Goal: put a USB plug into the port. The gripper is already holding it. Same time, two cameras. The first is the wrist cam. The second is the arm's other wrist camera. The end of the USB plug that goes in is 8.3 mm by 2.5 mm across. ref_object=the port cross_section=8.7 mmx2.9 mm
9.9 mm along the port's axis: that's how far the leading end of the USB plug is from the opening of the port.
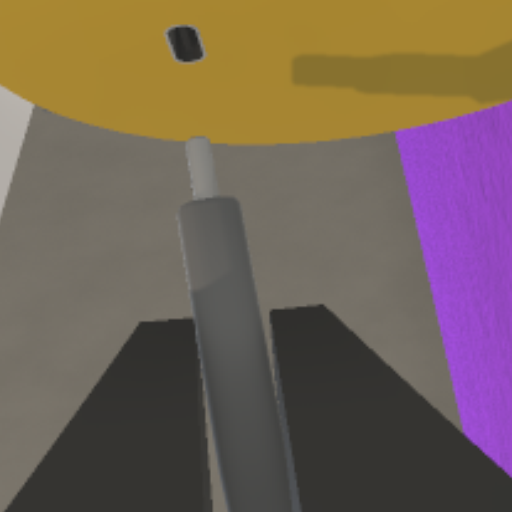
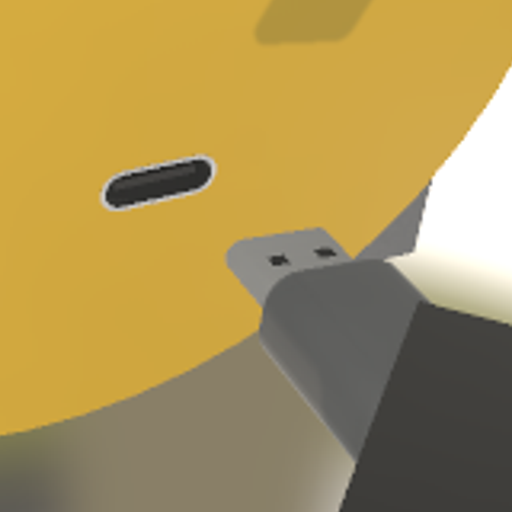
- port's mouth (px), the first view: (185, 44)
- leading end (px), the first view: (198, 150)
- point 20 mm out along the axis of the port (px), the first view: (202, 229)
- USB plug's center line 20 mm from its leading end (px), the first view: (230, 336)
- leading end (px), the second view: (276, 246)
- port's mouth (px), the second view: (159, 182)
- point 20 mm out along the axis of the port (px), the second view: (283, 353)
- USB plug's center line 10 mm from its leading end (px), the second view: (349, 327)
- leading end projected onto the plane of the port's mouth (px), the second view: (216, 172)
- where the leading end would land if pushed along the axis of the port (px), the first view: (190, 63)

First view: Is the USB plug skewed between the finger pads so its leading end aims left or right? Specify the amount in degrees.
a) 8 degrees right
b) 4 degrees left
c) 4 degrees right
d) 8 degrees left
b

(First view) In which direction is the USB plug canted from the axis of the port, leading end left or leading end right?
left

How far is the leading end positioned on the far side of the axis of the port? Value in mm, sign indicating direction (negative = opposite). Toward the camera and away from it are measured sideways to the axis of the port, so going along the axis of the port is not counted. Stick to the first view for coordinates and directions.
5

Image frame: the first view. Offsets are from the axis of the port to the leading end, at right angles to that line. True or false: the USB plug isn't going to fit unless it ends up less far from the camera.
True

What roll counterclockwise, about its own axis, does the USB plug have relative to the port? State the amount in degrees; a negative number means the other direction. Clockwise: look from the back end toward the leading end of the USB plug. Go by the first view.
-5

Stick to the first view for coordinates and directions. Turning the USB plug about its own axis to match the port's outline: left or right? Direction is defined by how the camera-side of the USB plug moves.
left

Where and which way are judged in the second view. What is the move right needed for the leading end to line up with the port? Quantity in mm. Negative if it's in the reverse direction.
-4

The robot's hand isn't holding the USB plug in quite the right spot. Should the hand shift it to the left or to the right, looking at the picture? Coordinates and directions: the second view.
It should shift it to the left.
